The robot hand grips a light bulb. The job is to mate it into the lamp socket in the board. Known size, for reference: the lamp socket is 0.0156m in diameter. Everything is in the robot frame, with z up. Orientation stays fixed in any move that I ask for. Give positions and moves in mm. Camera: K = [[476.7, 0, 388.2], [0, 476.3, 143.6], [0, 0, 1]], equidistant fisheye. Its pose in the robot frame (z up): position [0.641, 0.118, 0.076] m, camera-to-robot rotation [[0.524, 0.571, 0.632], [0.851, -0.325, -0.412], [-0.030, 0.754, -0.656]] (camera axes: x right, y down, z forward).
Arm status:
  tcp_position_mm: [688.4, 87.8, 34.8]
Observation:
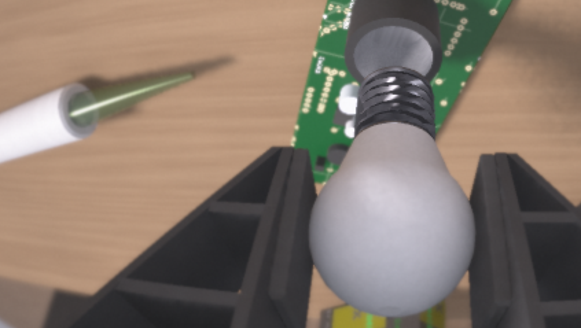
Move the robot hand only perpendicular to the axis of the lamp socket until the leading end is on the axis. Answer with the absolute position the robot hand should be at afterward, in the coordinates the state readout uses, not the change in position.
[688.1, 87.1, 34.8]

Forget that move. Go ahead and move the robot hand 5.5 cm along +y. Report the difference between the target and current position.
[0.0, 55.0, 0.0]
